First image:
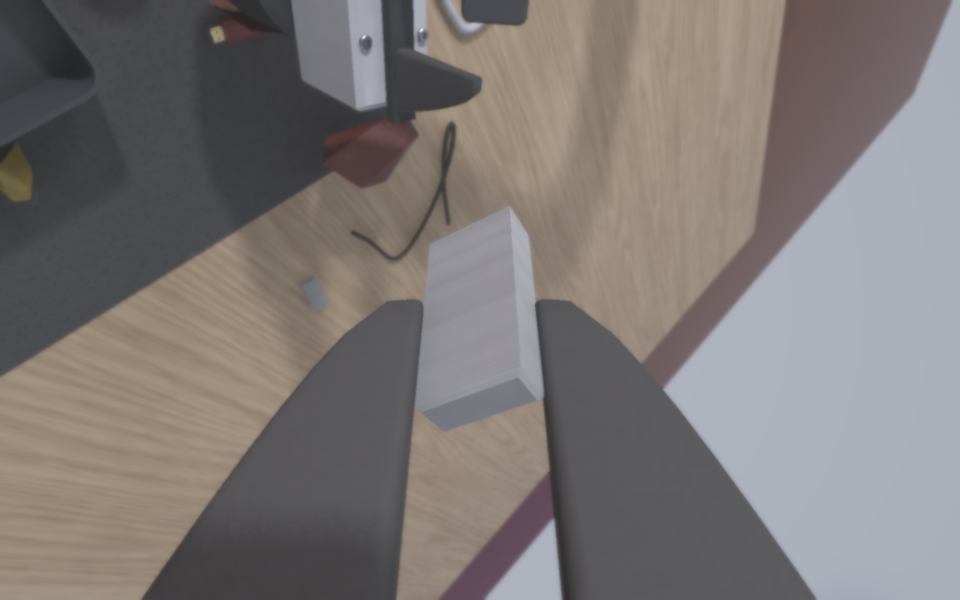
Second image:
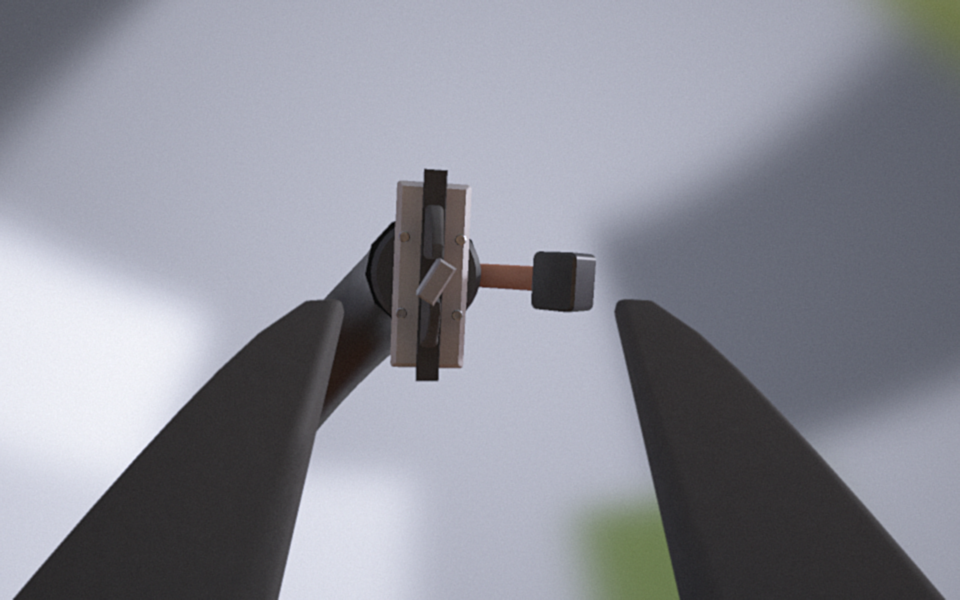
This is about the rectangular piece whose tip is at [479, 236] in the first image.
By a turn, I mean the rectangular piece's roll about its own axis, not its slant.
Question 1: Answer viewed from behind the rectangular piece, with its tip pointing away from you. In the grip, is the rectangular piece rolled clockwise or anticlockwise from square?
Anticlockwise
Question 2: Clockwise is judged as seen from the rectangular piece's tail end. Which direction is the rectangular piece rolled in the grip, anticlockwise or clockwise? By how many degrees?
Anticlockwise, 30 degrees
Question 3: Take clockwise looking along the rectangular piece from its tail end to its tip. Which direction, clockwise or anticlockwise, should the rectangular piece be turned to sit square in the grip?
Clockwise
